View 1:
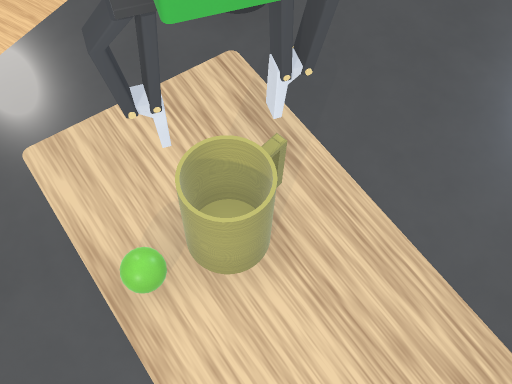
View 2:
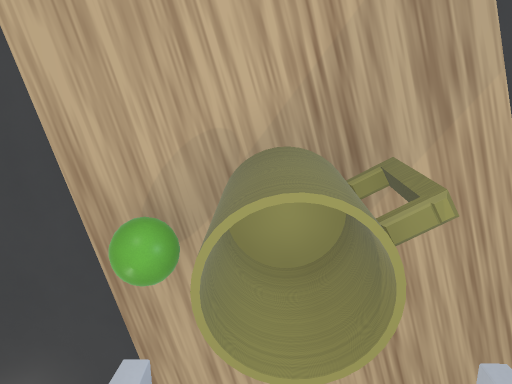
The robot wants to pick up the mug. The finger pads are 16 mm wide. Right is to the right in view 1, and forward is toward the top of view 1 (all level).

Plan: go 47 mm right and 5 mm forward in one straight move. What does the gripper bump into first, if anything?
Nothing
